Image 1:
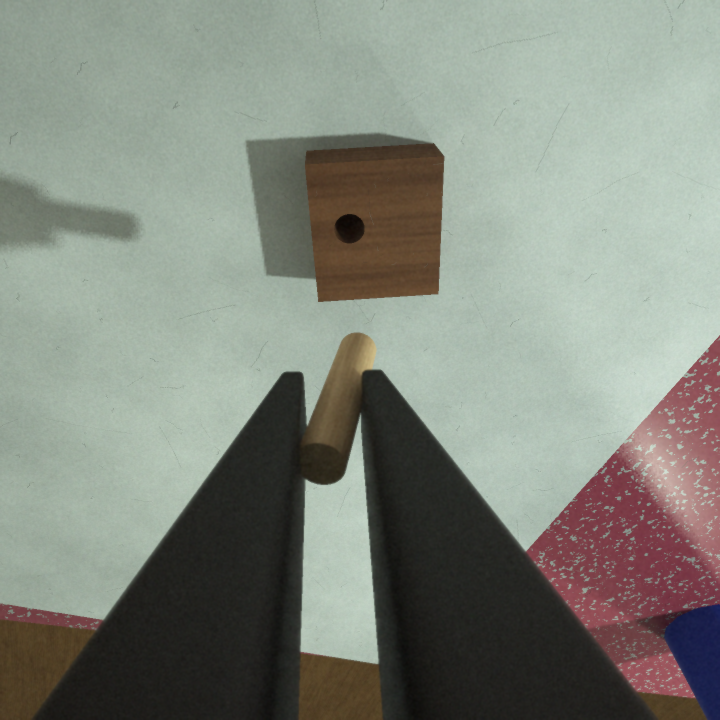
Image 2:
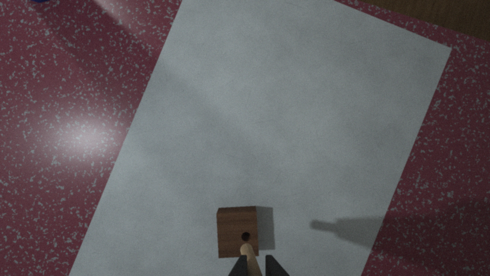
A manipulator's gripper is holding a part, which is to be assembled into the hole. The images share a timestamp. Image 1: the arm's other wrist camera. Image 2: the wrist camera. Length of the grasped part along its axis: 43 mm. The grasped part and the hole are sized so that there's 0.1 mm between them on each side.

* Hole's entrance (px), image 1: [349, 228]
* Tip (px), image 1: [358, 349]
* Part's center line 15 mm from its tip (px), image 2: [250, 263]
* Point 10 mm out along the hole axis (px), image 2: [246, 242]
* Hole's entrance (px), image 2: [246, 236]
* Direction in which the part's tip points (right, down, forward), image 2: [-0.20, -0.09, 0.98]
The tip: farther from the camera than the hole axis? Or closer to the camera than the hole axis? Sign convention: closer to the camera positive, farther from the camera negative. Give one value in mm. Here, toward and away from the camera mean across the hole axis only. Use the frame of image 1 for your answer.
-12.9
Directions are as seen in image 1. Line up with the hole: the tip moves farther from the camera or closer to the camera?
Closer
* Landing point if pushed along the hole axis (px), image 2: [245, 223]
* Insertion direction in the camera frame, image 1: [-0.06, -0.55, 0.83]
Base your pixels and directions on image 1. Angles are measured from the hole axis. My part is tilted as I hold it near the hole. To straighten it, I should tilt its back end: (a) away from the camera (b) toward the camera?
a
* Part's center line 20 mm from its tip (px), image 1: [343, 392]
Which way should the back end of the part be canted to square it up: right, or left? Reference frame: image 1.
It should be canted right.
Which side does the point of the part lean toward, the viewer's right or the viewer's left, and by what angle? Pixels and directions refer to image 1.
The viewer's right, 11°
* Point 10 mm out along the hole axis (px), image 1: [350, 241]
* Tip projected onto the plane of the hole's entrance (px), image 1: [350, 269]
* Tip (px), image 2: [246, 249]
